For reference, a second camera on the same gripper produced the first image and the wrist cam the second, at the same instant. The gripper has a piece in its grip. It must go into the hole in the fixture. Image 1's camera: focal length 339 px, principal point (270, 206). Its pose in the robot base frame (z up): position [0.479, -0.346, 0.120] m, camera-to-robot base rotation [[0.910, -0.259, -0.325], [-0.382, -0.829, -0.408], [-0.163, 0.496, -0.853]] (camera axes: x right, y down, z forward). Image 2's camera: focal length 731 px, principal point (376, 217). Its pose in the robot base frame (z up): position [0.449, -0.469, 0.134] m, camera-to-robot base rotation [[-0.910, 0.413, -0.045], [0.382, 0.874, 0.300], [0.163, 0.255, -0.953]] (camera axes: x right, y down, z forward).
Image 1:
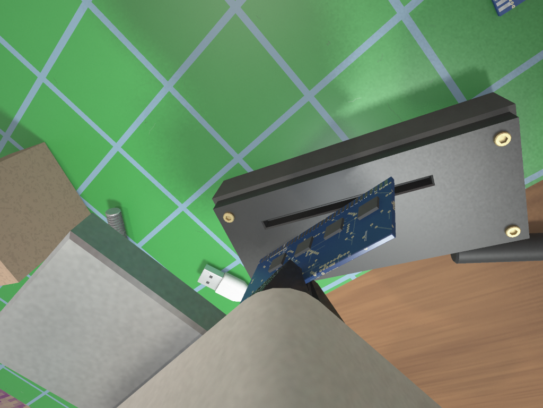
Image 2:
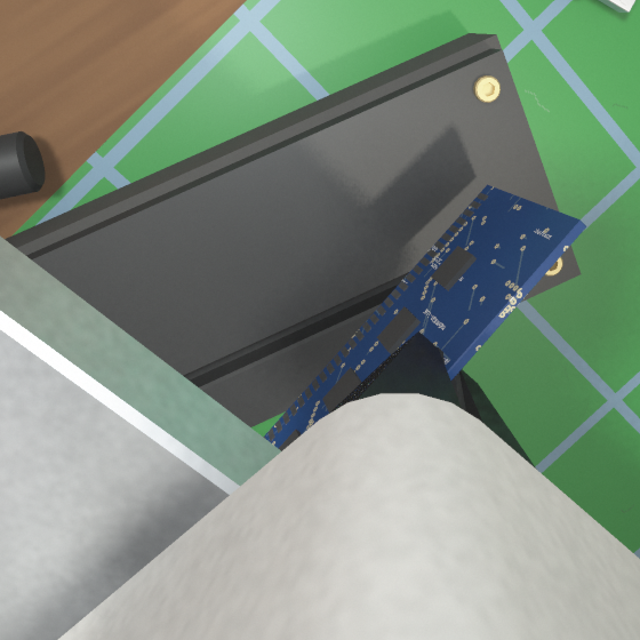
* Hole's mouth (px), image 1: (341, 204)
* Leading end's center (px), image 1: (318, 224)
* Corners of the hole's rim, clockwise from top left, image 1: (262, 222), (431, 176), (433, 184), (265, 228)
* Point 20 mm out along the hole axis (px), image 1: (342, 232)
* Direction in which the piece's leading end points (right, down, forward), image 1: [0.28, -0.52, 0.81]
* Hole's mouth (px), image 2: (321, 323)
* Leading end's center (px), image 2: (371, 320)
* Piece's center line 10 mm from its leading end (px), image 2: (387, 339)
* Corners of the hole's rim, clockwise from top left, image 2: (158, 390), (474, 245), (479, 259), (166, 403)
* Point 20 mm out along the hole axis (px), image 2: (331, 369)
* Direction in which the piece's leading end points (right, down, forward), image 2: [-0.28, -0.20, 0.94]
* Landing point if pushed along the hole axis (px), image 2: (363, 301)
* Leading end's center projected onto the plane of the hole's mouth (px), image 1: (319, 212)
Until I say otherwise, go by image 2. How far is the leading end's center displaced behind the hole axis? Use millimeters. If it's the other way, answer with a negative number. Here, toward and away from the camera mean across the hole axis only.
-1.8
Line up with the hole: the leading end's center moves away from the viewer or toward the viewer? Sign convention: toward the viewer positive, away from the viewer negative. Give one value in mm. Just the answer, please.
-1.8
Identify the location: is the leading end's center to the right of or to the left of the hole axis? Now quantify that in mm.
Right, 9.4 mm
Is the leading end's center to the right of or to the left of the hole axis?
Right
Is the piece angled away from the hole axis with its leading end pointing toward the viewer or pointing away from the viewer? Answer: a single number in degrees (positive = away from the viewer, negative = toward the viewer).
1
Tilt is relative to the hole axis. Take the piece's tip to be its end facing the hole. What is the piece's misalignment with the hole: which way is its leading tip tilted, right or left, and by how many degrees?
Left, 7 degrees
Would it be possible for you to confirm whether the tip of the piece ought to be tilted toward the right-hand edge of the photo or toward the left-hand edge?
It ought to be tilted toward the right-hand edge.
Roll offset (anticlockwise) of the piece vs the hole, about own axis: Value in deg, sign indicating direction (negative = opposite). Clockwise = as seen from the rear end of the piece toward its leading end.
23
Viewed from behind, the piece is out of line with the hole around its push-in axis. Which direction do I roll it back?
Clockwise
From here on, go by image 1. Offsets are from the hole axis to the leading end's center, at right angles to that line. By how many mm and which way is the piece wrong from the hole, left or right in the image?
8.8 mm left
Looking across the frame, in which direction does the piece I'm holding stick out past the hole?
To the left.
